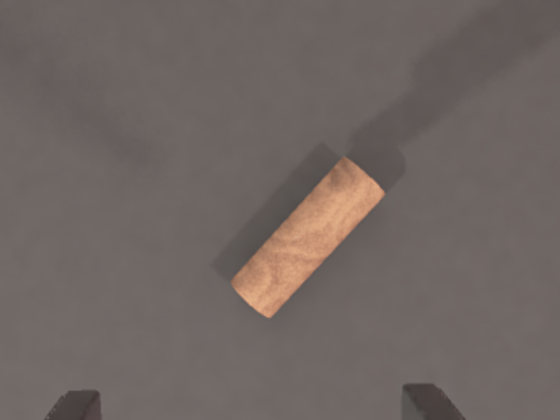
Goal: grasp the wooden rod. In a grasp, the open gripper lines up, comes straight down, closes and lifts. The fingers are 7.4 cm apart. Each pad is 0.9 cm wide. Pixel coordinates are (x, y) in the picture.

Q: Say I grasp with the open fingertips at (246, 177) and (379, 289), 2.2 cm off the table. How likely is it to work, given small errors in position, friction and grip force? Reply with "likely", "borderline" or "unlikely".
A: unlikely
